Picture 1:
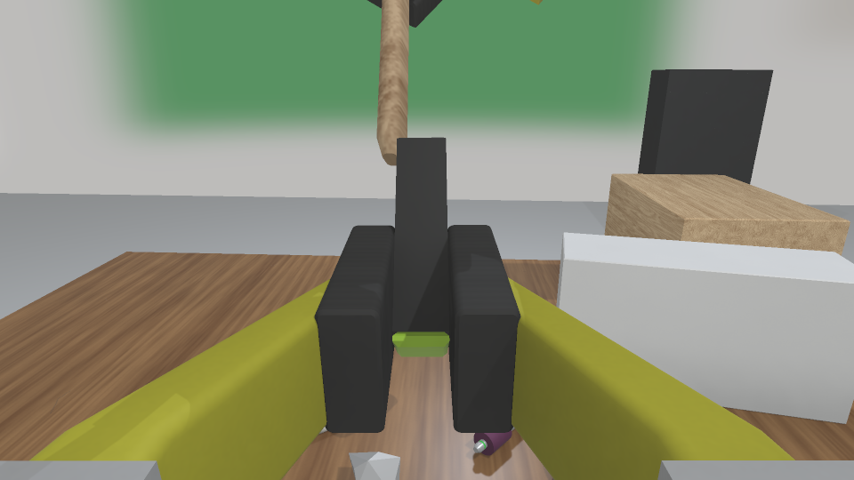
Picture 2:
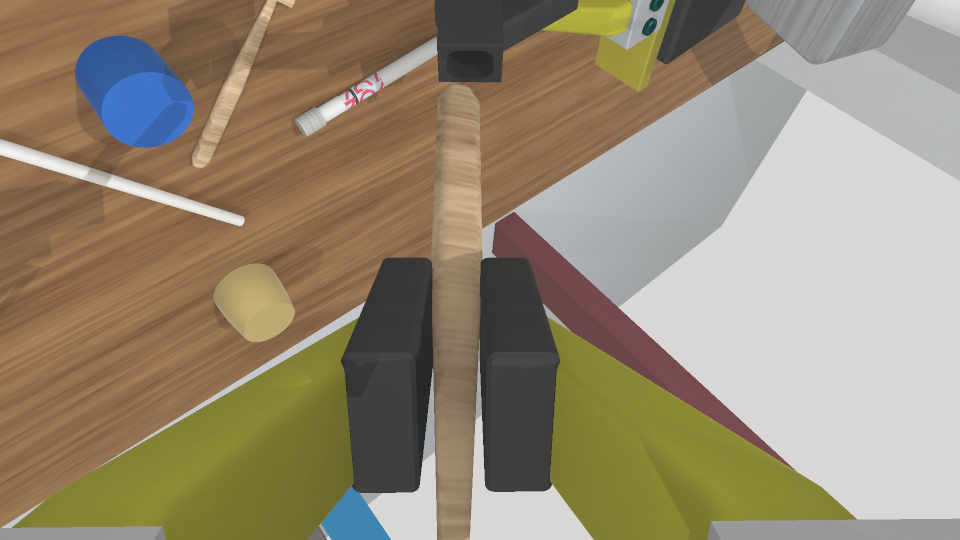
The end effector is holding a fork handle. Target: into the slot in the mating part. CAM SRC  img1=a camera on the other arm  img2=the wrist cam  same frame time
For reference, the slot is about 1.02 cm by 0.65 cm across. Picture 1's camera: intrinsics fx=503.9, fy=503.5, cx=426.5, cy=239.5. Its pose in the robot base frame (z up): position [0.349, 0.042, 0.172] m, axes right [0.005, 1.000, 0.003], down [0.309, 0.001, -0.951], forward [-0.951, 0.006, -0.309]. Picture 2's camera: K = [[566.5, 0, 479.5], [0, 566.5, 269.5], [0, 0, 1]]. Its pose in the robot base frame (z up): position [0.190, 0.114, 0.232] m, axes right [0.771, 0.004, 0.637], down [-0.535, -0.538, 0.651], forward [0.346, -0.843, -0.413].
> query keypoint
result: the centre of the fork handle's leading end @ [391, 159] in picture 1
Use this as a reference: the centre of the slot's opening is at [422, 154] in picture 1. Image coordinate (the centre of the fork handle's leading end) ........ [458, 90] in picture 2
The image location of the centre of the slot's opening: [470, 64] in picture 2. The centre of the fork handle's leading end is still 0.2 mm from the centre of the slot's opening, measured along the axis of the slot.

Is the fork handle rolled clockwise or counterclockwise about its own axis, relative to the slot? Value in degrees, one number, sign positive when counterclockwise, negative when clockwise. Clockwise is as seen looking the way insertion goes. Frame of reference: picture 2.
-16
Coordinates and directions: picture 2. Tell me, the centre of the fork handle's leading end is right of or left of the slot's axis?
left
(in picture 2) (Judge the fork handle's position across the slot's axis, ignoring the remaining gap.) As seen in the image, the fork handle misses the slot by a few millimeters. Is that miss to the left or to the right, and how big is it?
To the left, 2 mm
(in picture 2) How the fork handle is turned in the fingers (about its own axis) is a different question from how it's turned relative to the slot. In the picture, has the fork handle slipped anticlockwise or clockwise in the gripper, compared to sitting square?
clockwise
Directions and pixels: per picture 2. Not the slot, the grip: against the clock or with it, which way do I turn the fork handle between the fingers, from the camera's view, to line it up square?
against
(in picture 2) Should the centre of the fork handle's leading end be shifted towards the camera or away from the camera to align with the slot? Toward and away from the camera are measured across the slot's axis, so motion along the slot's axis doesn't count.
towards
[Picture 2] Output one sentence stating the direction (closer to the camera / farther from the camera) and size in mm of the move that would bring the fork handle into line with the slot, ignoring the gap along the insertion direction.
Move it 6 mm closer to the camera.
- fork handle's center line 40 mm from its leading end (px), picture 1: [395, 6]
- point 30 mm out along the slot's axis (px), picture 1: [422, 34]
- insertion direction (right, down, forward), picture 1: [0.00, 0.93, -0.36]
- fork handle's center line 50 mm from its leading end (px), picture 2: [456, 301]
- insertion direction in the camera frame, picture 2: [-0.01, -0.84, 0.54]
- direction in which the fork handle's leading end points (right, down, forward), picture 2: [-0.01, -0.84, 0.54]
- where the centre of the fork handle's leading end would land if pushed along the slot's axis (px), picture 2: [458, 89]
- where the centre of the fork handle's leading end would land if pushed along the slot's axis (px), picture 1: [391, 160]
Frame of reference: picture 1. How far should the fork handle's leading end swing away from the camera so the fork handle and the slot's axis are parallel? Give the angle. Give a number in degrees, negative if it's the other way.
0
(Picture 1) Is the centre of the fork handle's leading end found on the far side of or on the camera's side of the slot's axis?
far side
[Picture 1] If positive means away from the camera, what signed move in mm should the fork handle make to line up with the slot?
-3 mm
